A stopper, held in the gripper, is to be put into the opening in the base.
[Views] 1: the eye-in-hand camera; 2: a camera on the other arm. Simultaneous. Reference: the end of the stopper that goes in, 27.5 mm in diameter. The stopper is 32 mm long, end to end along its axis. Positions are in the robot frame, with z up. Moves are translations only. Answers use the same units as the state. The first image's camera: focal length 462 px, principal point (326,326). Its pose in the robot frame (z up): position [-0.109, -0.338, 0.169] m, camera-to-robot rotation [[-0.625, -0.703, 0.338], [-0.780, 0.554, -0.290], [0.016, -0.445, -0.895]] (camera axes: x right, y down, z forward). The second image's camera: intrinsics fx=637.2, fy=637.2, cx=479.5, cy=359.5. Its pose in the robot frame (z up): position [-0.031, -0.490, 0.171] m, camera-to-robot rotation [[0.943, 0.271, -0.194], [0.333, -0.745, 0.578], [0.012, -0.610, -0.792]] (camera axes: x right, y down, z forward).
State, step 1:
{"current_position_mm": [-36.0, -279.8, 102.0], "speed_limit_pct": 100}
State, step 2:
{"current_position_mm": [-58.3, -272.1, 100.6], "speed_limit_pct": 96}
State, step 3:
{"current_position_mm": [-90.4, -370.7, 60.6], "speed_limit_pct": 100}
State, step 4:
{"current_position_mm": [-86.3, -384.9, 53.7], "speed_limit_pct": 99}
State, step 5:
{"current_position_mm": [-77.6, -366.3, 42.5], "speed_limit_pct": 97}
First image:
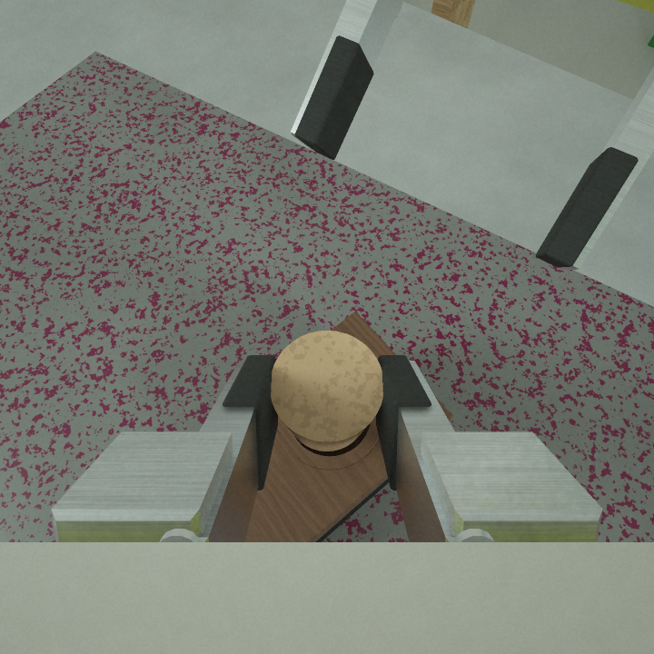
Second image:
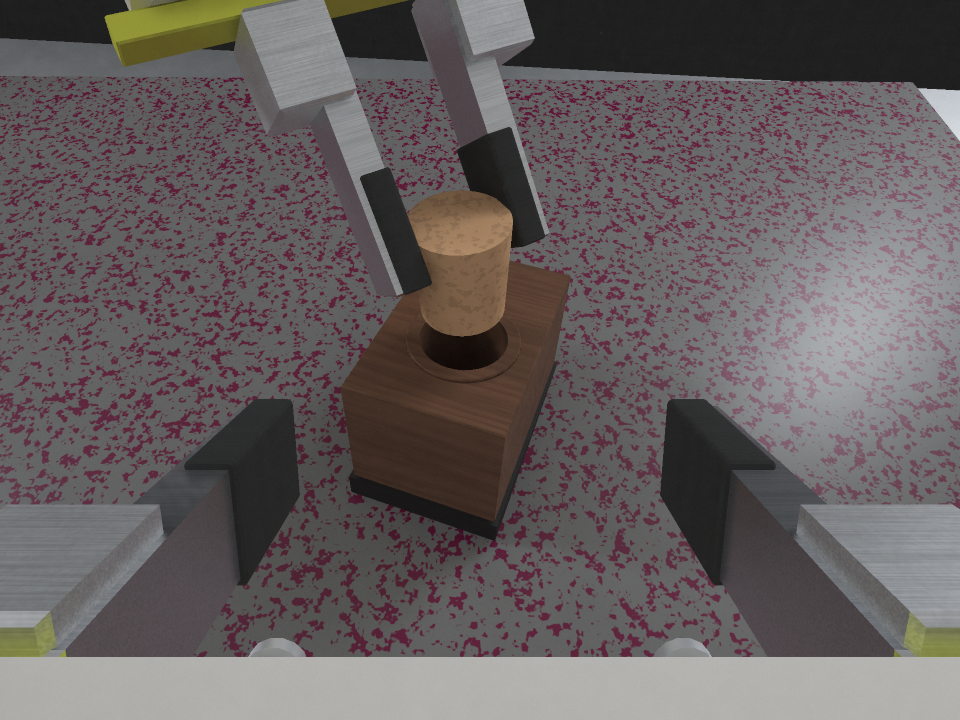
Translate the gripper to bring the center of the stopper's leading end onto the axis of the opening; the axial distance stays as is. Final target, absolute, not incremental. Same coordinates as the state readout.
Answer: [-76.6, -367.2, 42.6]

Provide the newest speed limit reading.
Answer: 97%

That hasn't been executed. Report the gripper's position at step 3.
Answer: [-90.4, -370.7, 60.6]
